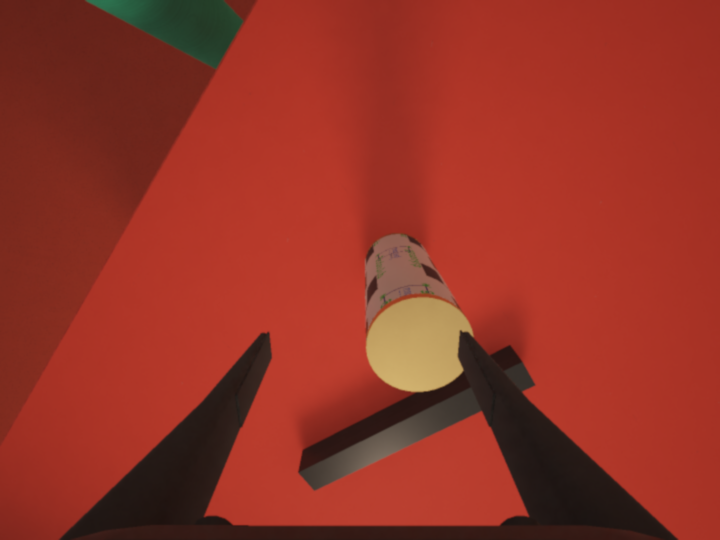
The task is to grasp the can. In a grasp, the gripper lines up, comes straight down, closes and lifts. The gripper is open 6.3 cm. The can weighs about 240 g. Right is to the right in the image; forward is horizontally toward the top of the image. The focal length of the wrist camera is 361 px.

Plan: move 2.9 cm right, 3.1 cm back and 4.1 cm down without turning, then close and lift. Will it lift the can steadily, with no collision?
No.

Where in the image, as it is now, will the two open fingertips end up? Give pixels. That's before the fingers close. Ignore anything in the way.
[359, 357] and [493, 357]

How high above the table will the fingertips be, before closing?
14.3 cm
